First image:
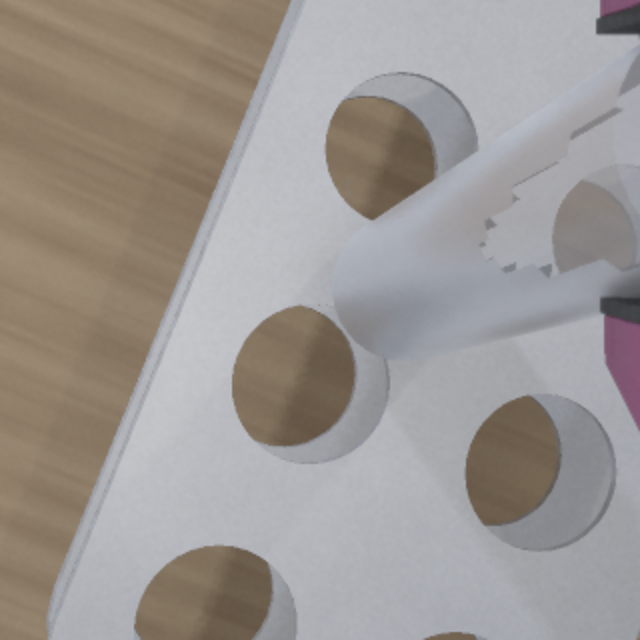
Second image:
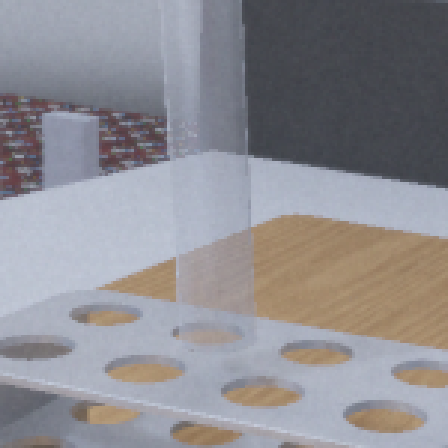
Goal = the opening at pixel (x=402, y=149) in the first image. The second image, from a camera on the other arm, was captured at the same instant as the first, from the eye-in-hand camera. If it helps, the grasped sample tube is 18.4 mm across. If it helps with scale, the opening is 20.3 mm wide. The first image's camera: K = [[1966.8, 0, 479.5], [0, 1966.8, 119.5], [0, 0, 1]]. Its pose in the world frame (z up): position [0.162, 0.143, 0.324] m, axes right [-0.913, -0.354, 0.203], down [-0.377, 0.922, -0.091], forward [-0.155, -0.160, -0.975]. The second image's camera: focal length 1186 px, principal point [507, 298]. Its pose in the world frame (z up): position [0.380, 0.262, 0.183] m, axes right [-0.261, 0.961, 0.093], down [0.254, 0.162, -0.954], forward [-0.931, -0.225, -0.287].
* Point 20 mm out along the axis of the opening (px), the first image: [430, 136]
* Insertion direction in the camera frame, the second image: [-0.09, 0.95, 0.29]
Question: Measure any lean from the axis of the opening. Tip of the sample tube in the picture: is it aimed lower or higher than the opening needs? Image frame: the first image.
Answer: lower
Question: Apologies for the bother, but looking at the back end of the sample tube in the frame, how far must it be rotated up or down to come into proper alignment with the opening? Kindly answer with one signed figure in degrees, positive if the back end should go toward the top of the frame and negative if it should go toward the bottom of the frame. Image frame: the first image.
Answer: -4°
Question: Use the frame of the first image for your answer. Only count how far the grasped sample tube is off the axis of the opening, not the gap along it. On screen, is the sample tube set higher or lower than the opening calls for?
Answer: lower
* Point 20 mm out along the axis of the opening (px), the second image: [146, 293]
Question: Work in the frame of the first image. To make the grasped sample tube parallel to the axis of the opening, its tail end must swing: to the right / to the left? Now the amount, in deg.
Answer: Left, 1°
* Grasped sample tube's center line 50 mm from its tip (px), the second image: [208, 145]
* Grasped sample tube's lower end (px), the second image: [219, 344]
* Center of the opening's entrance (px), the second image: [145, 368]
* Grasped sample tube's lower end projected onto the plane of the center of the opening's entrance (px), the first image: [393, 288]
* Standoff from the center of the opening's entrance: 8.1 mm
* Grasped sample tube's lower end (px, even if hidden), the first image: [403, 288]
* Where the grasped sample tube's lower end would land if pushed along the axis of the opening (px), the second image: [218, 374]
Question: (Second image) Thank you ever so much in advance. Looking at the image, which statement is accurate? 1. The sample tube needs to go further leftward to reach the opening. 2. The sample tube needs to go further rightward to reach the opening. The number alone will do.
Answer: 1
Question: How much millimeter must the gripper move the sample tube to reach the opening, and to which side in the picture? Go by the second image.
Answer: 17.7 mm to the left
